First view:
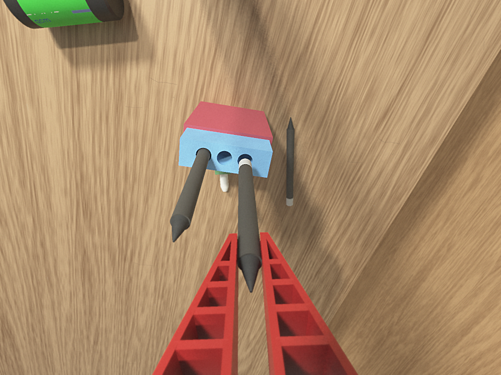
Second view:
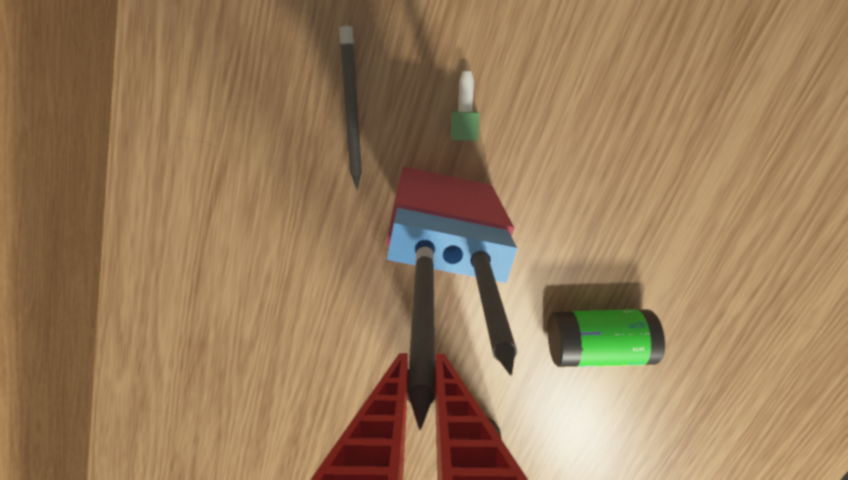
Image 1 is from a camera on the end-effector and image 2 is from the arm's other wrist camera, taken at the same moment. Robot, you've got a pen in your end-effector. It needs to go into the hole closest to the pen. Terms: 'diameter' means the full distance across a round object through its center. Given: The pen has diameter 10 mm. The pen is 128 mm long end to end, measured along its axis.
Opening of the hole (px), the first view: [245, 161]
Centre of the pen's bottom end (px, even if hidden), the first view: [245, 164]
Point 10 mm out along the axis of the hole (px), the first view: [245, 166]
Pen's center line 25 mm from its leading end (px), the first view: [245, 176]
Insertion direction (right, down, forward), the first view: [-0.02, -0.47, 0.88]
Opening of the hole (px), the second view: [424, 249]
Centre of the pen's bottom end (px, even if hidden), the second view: [424, 254]
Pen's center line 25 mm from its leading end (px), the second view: [424, 275]
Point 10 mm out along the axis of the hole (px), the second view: [424, 255]
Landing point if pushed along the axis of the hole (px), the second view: [425, 249]
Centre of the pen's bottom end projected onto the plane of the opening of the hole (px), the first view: [245, 160]

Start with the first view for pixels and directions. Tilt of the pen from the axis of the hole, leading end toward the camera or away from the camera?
Away

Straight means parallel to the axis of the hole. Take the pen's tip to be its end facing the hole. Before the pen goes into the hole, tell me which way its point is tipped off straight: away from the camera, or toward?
Away

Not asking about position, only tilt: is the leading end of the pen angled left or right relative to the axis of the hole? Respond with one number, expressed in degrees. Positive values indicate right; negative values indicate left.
0

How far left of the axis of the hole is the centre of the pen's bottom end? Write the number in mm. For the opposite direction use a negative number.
0.1
